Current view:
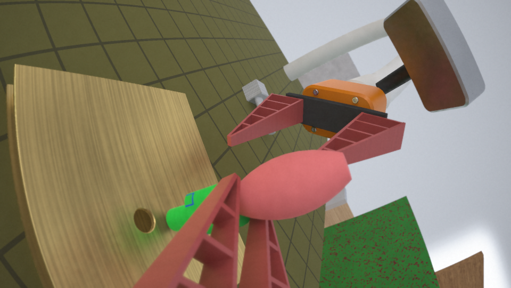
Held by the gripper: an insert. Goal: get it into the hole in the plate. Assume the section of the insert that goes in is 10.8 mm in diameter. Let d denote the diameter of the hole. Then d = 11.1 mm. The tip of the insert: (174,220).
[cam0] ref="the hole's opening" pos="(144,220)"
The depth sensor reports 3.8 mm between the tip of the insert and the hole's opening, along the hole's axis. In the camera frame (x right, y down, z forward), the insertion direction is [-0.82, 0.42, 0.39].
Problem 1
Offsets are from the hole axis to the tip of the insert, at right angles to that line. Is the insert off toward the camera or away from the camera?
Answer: away from the camera
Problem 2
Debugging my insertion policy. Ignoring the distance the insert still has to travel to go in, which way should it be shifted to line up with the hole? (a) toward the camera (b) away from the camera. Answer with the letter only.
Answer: a
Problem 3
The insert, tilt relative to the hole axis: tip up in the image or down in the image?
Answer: up
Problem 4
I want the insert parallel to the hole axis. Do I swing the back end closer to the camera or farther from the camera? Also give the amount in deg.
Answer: 4 degrees closer
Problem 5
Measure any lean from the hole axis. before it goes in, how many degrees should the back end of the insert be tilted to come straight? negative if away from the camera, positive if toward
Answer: +4°
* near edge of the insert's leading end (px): (167,223)
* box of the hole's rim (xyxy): [134, 208, 154, 232]
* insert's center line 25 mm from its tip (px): (217,208)
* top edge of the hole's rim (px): (140,208)
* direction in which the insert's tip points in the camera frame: [-0.87, 0.35, 0.34]
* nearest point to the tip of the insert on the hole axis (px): (149,218)
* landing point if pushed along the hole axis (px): (168,222)
